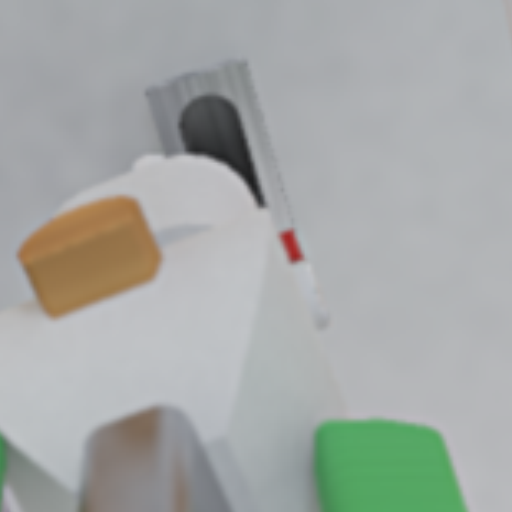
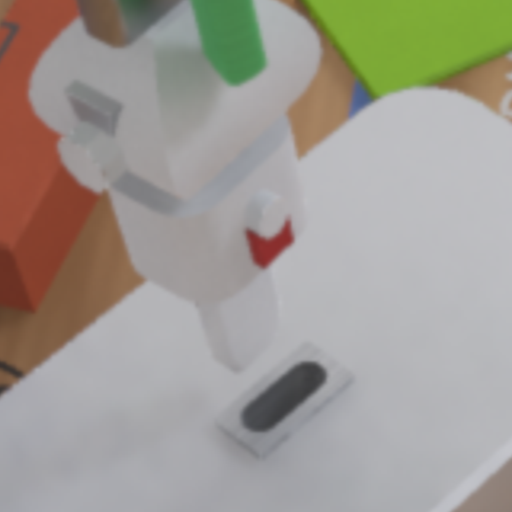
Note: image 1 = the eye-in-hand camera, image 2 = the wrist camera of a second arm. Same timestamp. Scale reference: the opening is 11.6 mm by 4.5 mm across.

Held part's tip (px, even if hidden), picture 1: (172, 204)
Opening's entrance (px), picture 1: (223, 170)
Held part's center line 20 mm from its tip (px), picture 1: (176, 313)
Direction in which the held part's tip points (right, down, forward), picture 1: [-0.01, -0.50, 0.87]
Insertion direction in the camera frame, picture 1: [-0.04, -0.49, 0.87]
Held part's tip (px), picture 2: (252, 352)
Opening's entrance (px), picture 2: (283, 396)
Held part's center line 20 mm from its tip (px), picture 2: (216, 219)
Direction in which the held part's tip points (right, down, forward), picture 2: [0.06, 0.53, 0.85]
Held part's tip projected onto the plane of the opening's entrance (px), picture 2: (258, 376)
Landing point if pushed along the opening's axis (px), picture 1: (169, 186)
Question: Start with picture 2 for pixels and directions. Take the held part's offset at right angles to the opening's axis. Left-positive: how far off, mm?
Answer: 2.2 mm
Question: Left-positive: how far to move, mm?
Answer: -2.2 mm
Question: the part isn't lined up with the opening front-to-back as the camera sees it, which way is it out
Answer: back, away from the camera
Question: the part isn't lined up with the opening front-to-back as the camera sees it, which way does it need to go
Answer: forward, toward the camera
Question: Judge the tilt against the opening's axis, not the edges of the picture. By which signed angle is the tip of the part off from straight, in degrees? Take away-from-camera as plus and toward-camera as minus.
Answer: -2°
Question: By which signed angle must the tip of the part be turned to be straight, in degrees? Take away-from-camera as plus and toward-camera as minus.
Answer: +2°
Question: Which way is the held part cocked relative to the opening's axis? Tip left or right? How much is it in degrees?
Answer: 1 degree right
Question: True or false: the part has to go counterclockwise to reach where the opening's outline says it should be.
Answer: False.
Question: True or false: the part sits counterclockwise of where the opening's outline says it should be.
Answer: True.
